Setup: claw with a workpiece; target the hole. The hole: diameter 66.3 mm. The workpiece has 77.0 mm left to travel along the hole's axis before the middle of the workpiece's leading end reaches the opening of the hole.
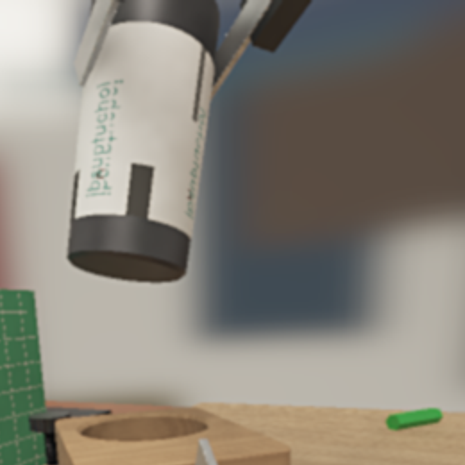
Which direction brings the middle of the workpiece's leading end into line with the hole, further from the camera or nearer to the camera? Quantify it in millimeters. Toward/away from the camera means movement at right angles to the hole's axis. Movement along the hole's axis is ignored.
Unclear from this view: somewhere between 25.0 mm nearer and 6.0 mm nearer. I'd look again from closer, or from another side.
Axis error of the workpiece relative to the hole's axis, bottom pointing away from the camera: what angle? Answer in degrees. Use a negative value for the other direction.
-5
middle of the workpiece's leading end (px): (126, 270)
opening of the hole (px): (143, 425)
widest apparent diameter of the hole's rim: 128 px
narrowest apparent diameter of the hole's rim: 26 px
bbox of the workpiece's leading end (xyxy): [70, 255, 181, 283]
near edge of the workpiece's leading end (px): (125, 258)
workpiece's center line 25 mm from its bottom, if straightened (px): (123, 216)
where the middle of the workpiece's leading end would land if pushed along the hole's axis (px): (134, 422)
